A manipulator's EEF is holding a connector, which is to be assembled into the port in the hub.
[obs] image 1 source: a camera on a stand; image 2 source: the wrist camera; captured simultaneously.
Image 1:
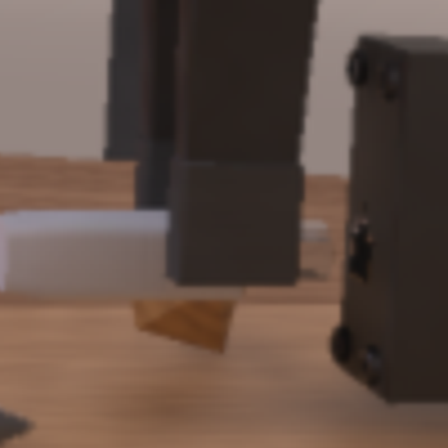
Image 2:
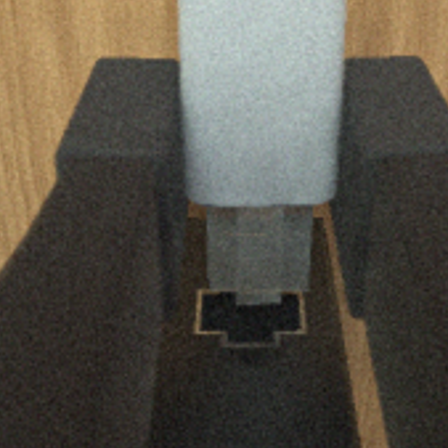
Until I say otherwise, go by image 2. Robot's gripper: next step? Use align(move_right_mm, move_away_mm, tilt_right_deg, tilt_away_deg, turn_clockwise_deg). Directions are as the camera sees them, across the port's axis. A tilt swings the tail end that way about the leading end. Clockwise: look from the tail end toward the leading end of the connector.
align(-0.9, 0.0, 0, 0, 0)
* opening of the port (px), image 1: [360, 257]
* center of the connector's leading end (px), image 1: [323, 255]
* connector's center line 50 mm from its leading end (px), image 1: [22, 253]
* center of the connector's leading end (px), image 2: [258, 276]
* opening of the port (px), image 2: [250, 312]
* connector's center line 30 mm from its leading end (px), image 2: [260, 56]
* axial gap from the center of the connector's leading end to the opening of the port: 6 mm
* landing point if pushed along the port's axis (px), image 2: [257, 311]
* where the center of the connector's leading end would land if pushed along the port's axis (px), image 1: [359, 256]
